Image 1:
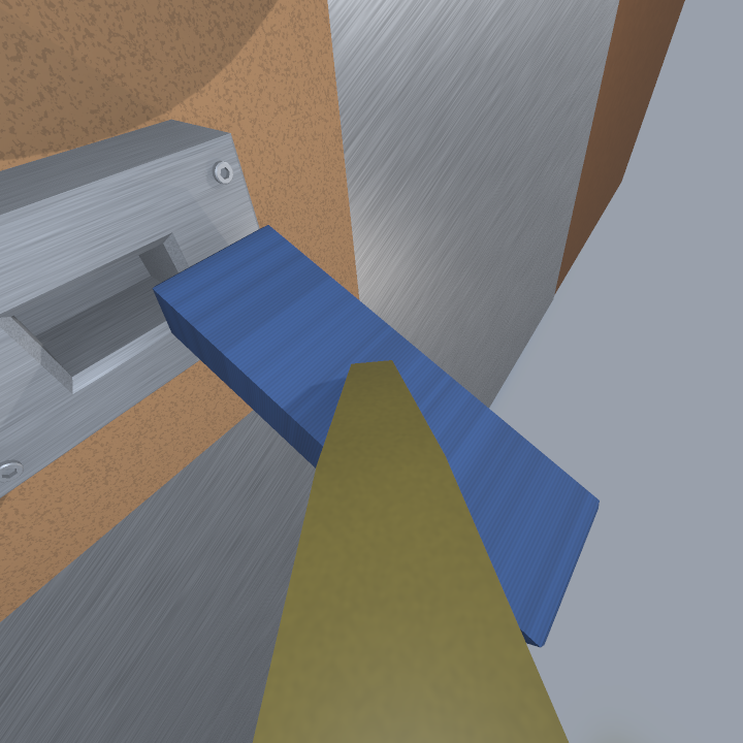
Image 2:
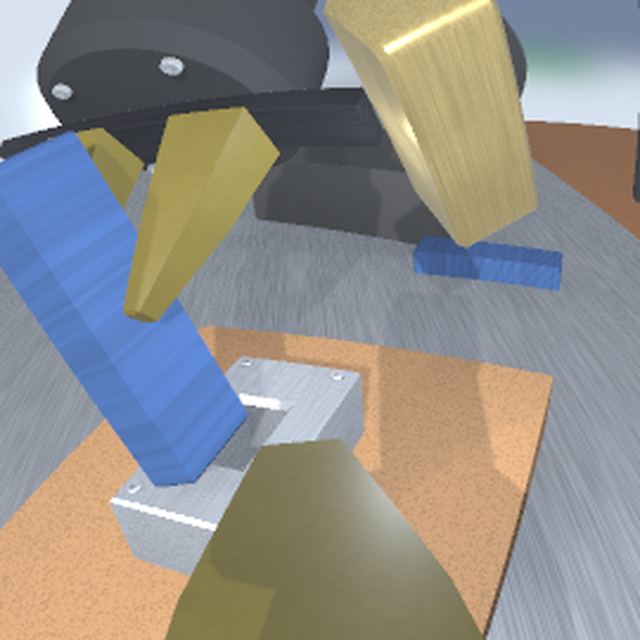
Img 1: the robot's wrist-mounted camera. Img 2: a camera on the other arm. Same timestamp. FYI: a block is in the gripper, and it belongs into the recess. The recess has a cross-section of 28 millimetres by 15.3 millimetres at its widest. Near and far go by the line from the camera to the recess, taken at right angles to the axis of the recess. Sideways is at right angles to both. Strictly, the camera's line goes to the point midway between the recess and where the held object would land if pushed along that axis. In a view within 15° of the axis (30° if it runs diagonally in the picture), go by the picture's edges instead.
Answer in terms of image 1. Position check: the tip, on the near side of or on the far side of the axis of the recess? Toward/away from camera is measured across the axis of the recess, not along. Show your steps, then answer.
Image 1: tip at [217, 275], recess at [123, 312]
Image 2: tip at [204, 452], recess at [240, 429]
Let g be the gap along the axis, d the offset away from image 1's camera, and s the offset downward in image 1
s ≈ -16.7 mm
In image 1 it looks 6.8 mm out along the axis: 0.51 g + 0.85 d + 0.16 s = 6.8
In image 2 it looks -3.8 mm out along the axis: 0.81 g + 0.11 d + 0.57 s = -3.8
Solving: g = 6.0 mm, d = 7.5 mm
So: far side

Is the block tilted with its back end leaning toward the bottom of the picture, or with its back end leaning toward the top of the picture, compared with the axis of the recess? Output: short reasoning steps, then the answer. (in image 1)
Tip at [217, 275]
50 mm back along its center line: [394, 432]
If it were straight, that would be at [410, 380]
The difference has a component of 44.8 px toward the bottom of the picture
At about 5.77 px/mm, that's 44.8 / 5.77 = 7.8 mm
Its back end leans asin(7.8 / 50) = 9° that way, so its tip points toward the top of the picture
So: down

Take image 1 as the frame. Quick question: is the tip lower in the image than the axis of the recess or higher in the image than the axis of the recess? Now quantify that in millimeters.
higher, 16.7 mm

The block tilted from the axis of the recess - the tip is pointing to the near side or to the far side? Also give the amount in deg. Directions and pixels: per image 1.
near side, 20°
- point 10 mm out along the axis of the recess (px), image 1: [148, 332]
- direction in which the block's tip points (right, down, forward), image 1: [-0.75, -0.65, 0.14]
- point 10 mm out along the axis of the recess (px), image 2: [234, 400]
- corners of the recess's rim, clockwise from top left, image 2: [241, 398], [286, 405], [240, 465], [192, 455]
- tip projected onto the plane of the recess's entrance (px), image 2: [209, 470]
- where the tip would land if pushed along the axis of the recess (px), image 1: [201, 267]
